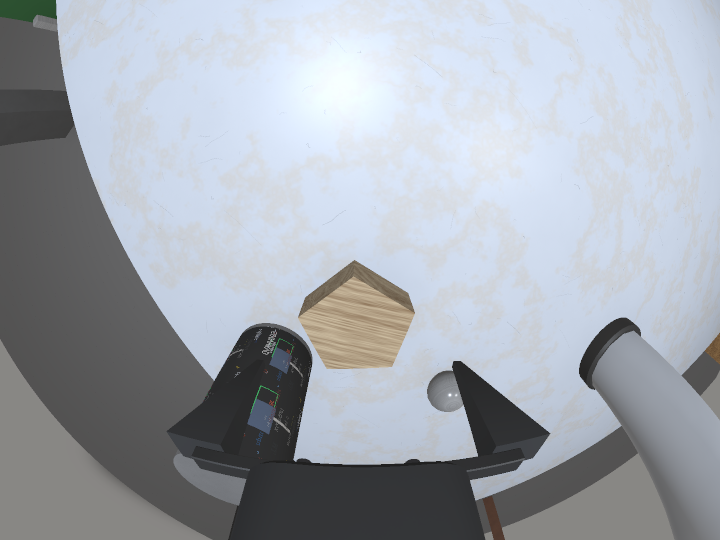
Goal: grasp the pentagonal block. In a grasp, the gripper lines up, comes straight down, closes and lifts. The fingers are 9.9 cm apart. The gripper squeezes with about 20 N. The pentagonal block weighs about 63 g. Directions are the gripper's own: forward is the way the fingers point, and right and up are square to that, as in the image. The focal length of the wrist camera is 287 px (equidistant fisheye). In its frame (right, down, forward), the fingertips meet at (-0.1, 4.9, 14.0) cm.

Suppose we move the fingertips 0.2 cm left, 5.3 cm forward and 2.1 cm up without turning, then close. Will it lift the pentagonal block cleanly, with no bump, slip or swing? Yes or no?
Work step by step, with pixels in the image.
Open fingertips: (279, 284) and (431, 285)
Their height above the table: 1.9 cm
Way in: clear.
The fingers overlap it by 1.0 cm from their tips.
They meet a corner or a slope.
That's too steep for friction to hold.
Answer: No

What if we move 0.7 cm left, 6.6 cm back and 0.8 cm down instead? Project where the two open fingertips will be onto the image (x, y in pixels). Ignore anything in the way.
(213, 475) and (468, 484)

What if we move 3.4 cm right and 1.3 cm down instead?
(329, 384) and (501, 376)

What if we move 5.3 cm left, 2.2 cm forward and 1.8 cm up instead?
(191, 308) and (352, 314)

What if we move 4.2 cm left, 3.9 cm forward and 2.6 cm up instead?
(215, 285) and (372, 288)
